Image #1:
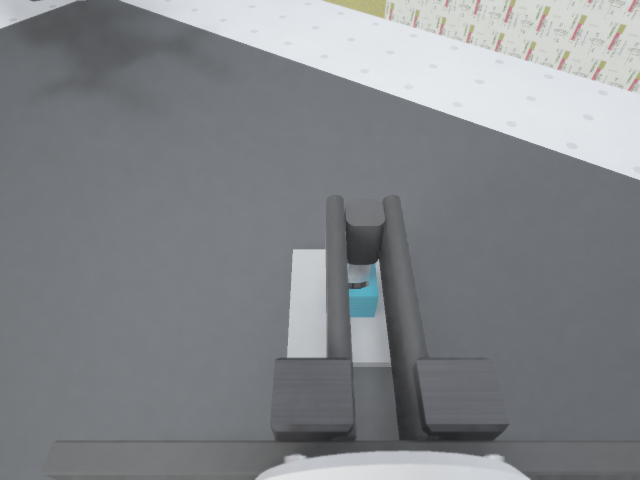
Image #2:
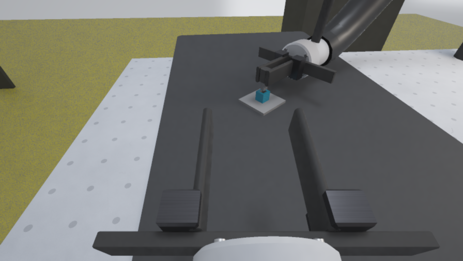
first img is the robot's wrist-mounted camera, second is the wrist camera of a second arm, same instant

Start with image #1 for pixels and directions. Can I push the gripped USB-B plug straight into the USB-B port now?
Yes. It's lined up and straight, so guide it straight in.
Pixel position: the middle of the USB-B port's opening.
(356, 278)
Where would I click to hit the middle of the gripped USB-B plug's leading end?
(357, 273)
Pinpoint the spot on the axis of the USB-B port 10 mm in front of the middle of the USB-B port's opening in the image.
(359, 261)
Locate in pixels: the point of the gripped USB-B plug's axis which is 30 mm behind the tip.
(364, 212)
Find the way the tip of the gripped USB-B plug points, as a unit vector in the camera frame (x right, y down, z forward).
[0.00, 0.64, 0.76]
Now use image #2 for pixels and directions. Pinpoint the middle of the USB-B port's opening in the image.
(263, 91)
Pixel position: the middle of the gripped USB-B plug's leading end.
(263, 89)
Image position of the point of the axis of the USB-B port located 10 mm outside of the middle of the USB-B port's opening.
(263, 84)
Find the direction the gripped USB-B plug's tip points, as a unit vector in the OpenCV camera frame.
[-0.01, 0.76, 0.65]
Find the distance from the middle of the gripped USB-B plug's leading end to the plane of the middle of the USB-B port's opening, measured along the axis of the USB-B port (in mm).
2.9 mm
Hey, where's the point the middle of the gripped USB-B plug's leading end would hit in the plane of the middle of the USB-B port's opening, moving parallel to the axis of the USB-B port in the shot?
(263, 91)
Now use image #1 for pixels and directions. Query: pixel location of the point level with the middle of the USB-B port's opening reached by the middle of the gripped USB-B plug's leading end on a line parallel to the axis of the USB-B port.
(356, 278)
